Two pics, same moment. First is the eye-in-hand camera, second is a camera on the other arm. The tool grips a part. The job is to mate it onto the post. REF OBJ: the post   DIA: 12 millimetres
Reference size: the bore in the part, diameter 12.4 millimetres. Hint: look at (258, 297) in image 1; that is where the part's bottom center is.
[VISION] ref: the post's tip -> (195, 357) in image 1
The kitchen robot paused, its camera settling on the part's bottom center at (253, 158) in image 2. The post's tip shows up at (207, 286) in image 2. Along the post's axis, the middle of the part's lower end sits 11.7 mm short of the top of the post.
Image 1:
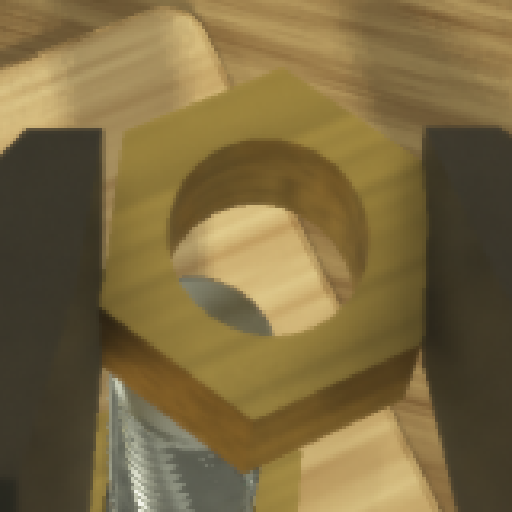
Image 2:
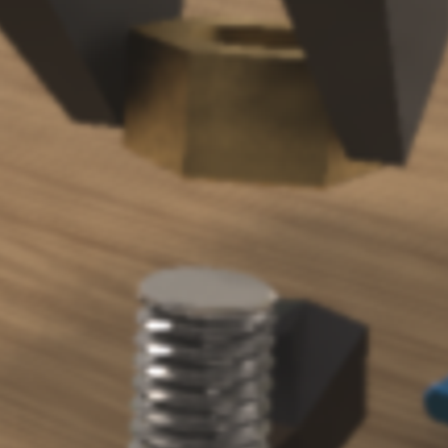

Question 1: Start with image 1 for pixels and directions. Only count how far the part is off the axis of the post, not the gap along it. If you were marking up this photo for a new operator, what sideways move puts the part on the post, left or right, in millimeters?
Left, 3.6 mm
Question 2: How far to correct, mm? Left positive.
3.6 mm
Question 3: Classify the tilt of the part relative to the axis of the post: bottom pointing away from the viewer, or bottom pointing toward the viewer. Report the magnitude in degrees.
0.0°
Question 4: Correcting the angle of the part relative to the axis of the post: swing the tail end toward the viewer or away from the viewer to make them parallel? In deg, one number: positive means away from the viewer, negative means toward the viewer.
0.0
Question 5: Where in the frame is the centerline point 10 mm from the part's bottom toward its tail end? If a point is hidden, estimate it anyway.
(268, 235)
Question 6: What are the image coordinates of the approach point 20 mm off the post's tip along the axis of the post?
(207, 241)
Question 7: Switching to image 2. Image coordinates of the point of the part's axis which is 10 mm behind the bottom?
(261, 39)
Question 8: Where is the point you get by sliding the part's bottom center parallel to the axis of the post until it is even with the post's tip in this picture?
(245, 296)
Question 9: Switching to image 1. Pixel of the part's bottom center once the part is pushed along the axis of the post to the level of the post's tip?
(248, 361)
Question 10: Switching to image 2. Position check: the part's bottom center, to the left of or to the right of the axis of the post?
Right
